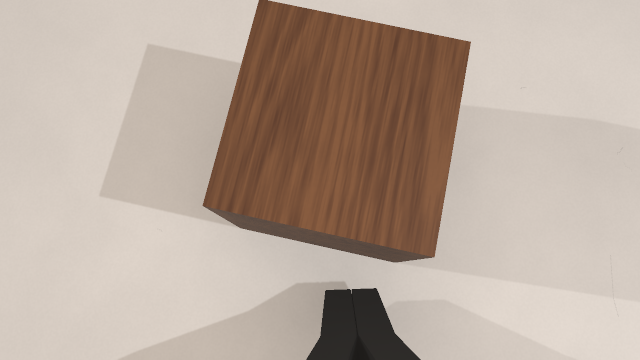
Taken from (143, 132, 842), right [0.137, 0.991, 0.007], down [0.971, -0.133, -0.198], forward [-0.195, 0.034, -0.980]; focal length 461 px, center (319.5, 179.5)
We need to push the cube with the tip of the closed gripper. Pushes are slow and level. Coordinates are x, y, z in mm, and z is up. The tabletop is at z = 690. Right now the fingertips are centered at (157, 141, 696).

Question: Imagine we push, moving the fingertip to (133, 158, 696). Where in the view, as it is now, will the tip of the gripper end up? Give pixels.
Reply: (393, 230)

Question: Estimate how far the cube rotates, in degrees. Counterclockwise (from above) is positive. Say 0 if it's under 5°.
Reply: 23
